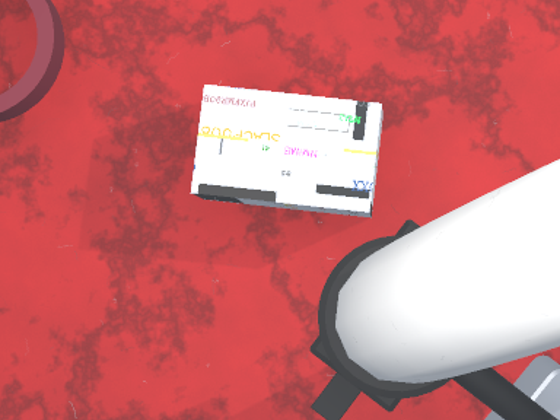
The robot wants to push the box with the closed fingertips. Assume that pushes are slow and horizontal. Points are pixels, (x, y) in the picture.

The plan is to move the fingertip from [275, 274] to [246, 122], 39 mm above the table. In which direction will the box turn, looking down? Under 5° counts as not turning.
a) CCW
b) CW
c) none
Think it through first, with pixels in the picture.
In the picture, it goes mostly up.
The center of mass is at [290, 152]. Projected to the push's height, it's at [287, 149].
The push's line passes left of the center of mass.
Pushing up, left of the center of mass, turns it clockwise.
Answer: b
